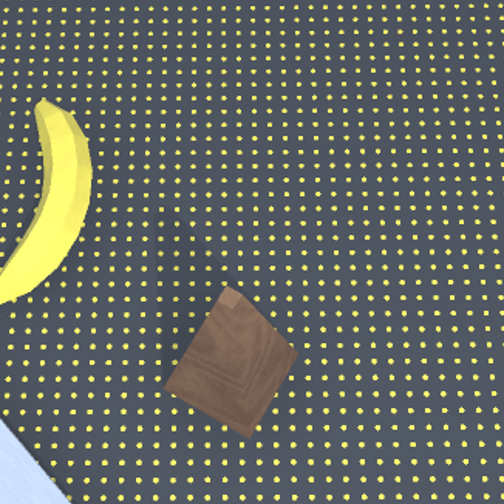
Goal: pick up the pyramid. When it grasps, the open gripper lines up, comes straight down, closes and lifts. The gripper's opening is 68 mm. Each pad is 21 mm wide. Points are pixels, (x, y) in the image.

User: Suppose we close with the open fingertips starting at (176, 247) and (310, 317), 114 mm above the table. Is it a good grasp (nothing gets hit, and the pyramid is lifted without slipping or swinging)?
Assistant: Yes.
